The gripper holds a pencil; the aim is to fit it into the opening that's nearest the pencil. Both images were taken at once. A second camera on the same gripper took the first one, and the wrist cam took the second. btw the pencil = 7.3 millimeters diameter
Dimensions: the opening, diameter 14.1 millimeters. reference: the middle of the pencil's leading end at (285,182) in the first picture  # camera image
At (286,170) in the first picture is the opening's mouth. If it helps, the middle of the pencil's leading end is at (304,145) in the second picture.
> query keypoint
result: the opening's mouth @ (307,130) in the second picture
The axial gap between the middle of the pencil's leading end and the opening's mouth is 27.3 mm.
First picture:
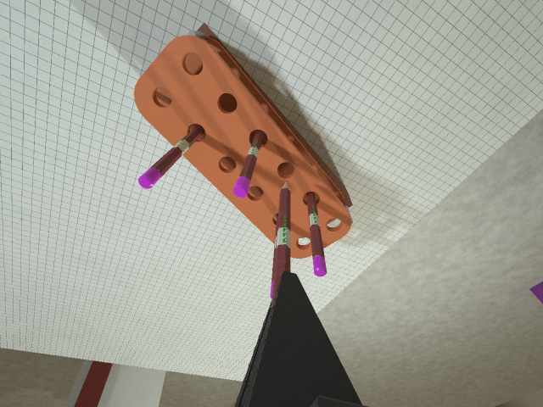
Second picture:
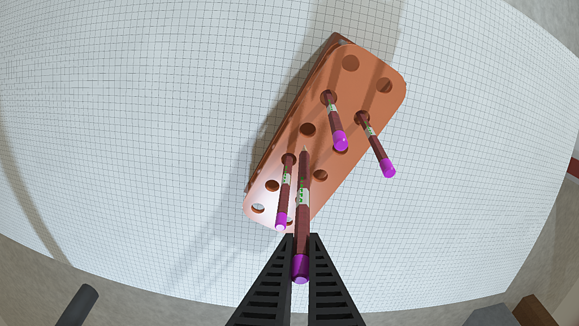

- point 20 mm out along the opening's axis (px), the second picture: (307,140)
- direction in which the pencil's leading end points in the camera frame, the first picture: [0.06, -0.50, 0.86]
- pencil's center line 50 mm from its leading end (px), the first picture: (284,222)
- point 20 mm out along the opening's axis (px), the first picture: (285,181)
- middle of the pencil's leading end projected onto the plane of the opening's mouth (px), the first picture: (286,167)
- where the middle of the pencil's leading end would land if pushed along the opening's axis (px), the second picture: (304,131)
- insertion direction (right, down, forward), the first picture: [0.06, -0.50, 0.86]
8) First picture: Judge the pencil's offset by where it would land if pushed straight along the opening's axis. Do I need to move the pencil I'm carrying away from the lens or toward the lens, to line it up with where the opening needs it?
I need to move it away from the lens.
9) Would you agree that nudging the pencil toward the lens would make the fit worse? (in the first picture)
Yes
